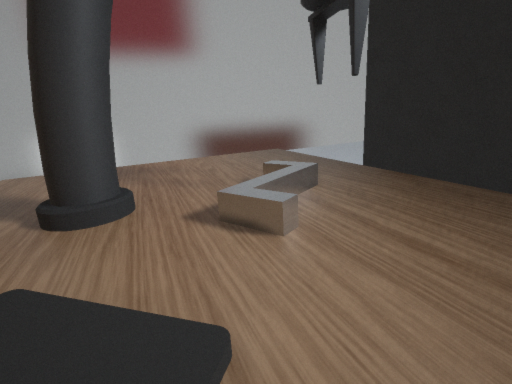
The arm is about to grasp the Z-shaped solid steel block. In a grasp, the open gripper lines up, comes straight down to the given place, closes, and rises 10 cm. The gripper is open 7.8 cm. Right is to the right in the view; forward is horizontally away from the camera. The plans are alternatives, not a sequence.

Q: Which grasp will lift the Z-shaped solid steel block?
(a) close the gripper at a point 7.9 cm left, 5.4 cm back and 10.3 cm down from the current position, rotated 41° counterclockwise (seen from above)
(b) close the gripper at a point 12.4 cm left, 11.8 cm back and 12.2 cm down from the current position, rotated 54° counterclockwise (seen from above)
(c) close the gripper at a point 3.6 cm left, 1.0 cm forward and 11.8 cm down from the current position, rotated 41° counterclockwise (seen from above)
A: (a)

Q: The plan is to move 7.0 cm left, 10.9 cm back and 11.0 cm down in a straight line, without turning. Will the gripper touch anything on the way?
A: Yes.
